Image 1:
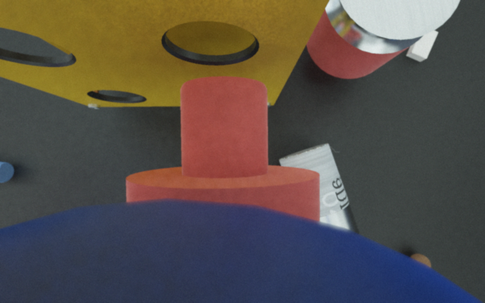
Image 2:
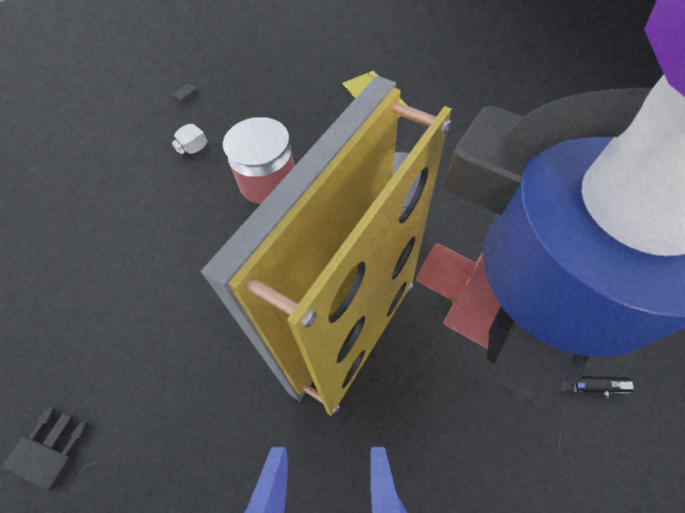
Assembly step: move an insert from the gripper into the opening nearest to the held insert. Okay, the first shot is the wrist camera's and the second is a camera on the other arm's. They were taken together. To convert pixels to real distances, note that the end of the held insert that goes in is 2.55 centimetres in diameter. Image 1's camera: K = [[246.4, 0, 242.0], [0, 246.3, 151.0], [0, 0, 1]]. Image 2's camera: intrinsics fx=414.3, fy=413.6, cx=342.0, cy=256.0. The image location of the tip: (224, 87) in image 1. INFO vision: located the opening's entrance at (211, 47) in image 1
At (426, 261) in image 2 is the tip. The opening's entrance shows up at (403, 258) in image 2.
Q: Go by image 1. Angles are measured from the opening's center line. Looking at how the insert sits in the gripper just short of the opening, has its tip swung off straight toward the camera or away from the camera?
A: Its tip has swung 3° toward the camera.
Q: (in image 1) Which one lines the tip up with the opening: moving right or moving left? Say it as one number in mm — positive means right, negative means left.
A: -3.8
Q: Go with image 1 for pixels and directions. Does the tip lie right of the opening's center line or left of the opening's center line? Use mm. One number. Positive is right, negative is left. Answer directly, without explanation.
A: 3.8
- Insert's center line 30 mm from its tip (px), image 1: (225, 187)
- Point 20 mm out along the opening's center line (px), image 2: (434, 273)
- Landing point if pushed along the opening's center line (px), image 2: (407, 252)
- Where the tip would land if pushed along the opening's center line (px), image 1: (224, 45)
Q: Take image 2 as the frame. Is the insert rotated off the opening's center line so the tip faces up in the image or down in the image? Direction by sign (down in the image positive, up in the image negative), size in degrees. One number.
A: -1
